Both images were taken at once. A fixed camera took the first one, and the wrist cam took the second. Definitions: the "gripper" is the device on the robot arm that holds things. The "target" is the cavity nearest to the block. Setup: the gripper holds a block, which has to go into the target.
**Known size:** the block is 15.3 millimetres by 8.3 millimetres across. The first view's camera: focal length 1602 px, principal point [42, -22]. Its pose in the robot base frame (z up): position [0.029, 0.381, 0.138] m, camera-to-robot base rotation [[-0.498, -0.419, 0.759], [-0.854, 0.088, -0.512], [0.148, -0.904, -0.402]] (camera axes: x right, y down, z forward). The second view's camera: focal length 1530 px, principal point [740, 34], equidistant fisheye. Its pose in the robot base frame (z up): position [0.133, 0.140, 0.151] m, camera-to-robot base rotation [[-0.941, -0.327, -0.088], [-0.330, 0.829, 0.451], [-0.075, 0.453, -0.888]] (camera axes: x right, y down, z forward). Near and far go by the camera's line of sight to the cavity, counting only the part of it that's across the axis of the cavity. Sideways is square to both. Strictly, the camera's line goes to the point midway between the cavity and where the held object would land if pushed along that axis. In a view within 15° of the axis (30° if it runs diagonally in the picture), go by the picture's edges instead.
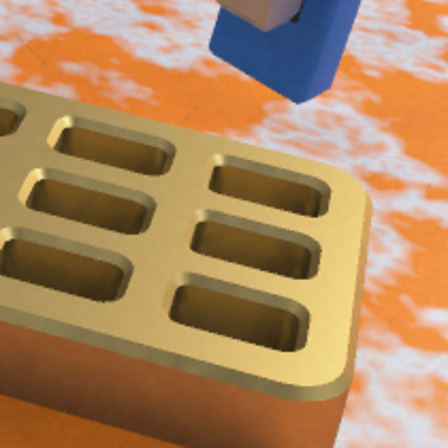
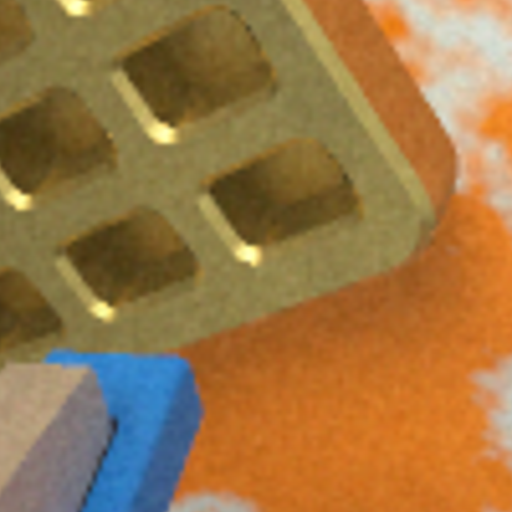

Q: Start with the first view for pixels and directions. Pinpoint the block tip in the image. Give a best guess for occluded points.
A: [267, 71]
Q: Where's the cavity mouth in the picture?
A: [236, 311]
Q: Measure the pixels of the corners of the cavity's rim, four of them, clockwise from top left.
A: [180, 273], [303, 306], [295, 350], [167, 315]
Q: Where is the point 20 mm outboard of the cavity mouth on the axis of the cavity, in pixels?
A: [266, 185]
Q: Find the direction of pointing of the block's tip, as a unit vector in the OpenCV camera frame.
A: [-0.21, 0.86, 0.46]
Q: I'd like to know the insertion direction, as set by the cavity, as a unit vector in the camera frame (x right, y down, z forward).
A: [-0.15, 0.90, 0.40]
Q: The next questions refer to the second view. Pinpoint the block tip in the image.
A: [127, 381]
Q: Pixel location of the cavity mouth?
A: [278, 202]
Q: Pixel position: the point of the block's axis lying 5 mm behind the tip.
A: [112, 415]
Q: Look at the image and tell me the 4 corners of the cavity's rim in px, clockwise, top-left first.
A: [197, 190], [312, 140], [362, 213], [247, 259]
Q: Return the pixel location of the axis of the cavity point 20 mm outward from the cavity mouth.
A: [218, 305]
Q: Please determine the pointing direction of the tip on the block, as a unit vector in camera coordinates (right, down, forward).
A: [-0.02, -0.46, 0.89]
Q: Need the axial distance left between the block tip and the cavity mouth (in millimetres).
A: 34.8
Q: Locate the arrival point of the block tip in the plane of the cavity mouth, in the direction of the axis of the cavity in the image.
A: [243, 191]
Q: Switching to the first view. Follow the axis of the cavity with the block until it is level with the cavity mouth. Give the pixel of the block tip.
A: [216, 293]
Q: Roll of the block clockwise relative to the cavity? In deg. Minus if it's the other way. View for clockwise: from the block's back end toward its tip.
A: 26
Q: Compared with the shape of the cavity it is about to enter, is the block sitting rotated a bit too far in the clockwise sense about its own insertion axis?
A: Yes
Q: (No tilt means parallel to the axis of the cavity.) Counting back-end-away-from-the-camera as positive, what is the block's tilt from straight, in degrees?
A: -3 degrees
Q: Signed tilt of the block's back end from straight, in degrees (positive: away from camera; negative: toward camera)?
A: -3°
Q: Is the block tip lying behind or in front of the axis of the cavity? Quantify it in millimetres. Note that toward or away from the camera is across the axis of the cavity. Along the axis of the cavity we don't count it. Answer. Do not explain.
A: 2.9 mm behind
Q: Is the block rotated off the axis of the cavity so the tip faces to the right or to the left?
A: left
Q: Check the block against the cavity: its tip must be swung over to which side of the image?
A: Right
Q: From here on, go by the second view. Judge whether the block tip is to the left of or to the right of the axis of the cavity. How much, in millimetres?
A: 4.1 mm left
